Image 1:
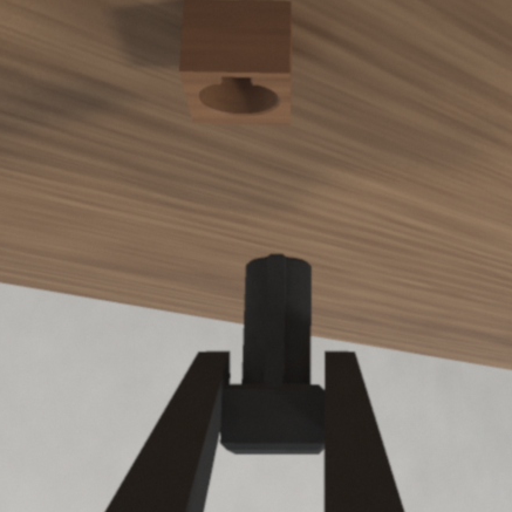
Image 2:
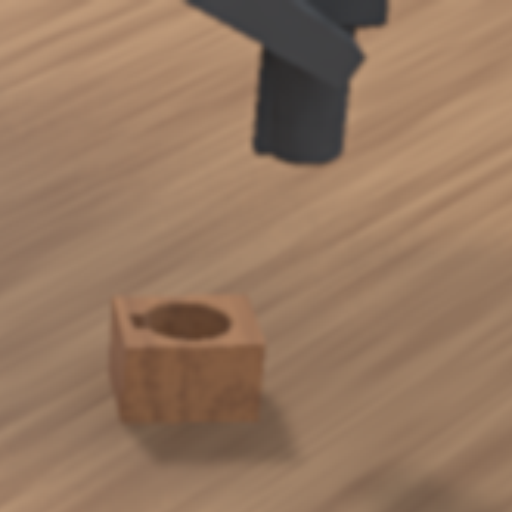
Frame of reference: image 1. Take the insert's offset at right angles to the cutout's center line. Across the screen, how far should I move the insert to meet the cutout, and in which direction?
8.0 mm to the left
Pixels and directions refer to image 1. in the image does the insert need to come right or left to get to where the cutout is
left
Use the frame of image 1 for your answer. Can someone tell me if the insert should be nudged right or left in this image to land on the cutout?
It should be nudged left.
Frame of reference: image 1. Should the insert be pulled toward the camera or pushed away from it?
pulled
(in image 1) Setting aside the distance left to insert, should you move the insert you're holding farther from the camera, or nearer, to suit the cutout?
Nearer
